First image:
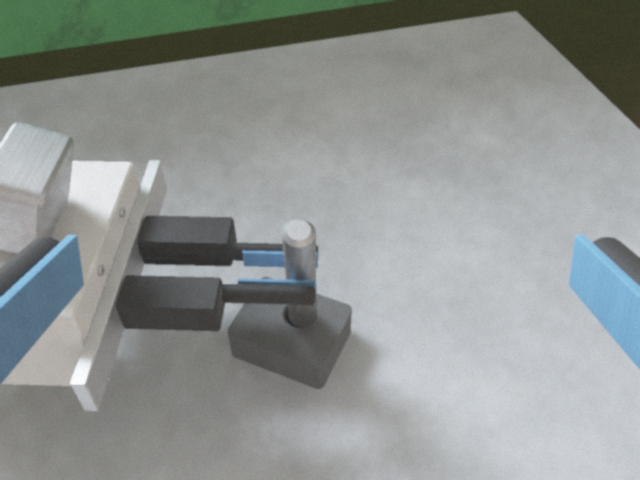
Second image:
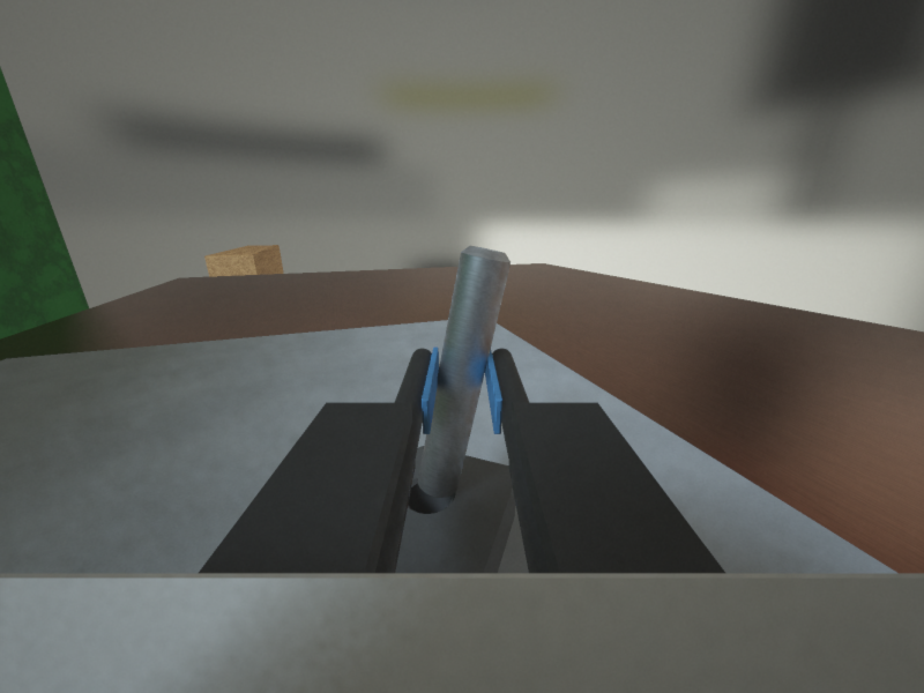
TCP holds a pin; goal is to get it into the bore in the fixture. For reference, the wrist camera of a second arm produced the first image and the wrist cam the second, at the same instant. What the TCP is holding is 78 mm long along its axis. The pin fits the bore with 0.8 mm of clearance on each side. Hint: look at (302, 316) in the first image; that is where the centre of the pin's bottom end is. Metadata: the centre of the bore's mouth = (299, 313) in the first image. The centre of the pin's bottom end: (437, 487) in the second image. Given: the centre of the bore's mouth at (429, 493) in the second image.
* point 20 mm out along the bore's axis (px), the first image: (298, 288)
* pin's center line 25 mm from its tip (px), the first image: (301, 292)
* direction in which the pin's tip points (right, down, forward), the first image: [-0.01, 0.55, 0.84]
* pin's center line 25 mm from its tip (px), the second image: (450, 422)
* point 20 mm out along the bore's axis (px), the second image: (427, 441)
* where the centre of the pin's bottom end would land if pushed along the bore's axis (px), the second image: (437, 489)
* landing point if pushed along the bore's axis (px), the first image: (302, 317)

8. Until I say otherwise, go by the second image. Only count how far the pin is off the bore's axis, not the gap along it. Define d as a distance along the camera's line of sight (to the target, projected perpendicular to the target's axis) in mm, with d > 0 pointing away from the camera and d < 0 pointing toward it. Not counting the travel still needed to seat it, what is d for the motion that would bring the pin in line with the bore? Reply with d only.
-1.3

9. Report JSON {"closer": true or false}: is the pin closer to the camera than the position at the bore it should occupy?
{"closer": false}

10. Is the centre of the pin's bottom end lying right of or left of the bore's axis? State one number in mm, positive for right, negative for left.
2.6

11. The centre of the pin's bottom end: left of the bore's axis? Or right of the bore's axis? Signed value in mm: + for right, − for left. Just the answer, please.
2.6

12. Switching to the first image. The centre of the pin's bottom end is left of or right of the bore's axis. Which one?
right
